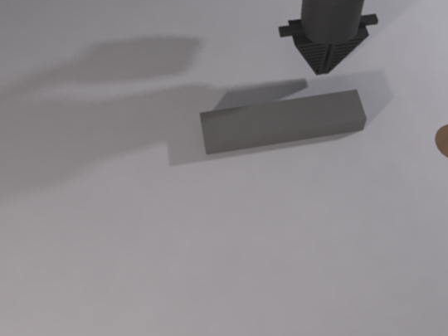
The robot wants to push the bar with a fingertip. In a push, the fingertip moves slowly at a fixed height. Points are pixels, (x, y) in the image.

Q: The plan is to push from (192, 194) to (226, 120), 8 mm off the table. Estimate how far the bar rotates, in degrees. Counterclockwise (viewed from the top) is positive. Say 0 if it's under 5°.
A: -24
